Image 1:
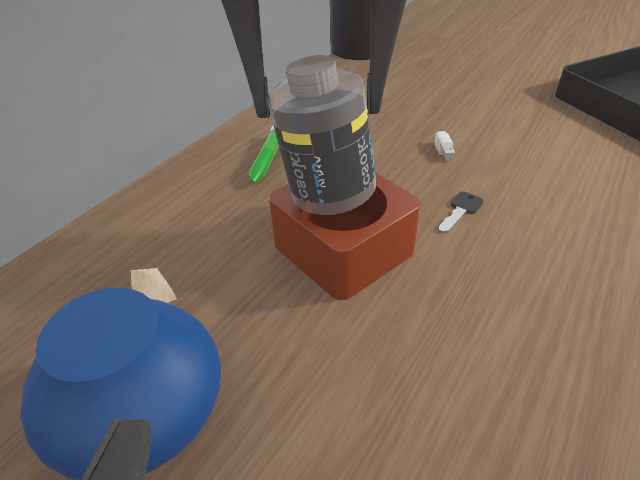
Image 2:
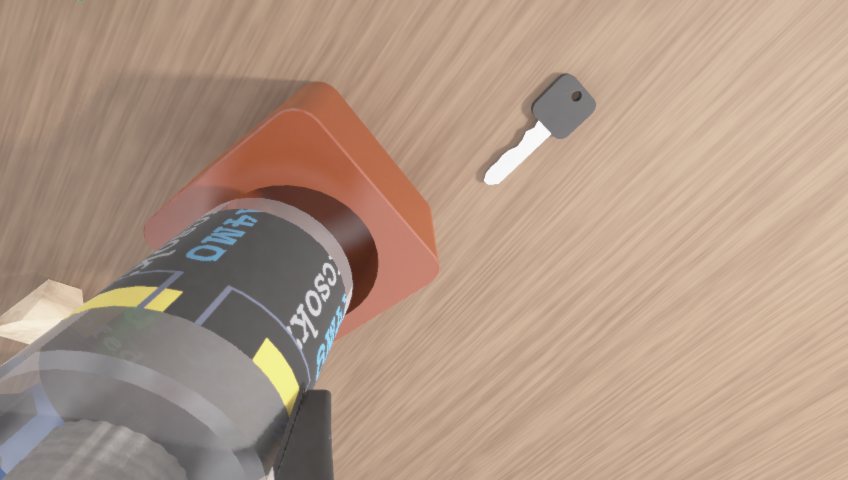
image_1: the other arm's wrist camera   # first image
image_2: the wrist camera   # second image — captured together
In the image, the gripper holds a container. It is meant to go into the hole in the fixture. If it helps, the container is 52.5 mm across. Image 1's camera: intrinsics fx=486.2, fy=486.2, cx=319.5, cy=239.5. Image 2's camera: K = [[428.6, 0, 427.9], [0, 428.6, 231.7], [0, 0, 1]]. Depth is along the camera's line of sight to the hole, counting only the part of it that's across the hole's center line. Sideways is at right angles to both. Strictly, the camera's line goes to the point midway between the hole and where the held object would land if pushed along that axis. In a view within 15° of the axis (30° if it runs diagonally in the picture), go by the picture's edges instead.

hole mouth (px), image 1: (342, 201)
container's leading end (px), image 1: (334, 190)
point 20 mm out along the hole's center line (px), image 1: (342, 175)
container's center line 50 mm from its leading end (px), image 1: (320, 117)
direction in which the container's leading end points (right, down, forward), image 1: [0.17, 0.75, 0.63]
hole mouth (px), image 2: (295, 261)
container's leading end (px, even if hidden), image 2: (273, 271)
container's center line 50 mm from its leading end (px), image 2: (178, 393)
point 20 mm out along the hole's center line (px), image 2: (281, 298)
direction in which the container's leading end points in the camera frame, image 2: [0.09, -0.45, 0.89]
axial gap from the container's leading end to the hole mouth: 0.008 m
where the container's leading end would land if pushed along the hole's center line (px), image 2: (279, 258)
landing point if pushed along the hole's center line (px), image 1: (334, 200)
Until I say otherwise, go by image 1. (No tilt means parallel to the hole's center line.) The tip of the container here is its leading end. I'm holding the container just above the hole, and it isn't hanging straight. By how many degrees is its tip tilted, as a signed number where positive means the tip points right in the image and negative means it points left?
9°
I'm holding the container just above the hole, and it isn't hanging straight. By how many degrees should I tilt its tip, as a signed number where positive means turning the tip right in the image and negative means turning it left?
-9°
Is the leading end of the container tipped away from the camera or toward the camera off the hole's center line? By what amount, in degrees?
toward, 2 degrees
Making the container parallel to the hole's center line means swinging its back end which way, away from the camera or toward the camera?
toward
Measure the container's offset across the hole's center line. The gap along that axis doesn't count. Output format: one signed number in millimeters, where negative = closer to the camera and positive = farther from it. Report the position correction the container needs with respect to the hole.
-1
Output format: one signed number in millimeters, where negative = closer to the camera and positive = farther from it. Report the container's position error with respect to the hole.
1
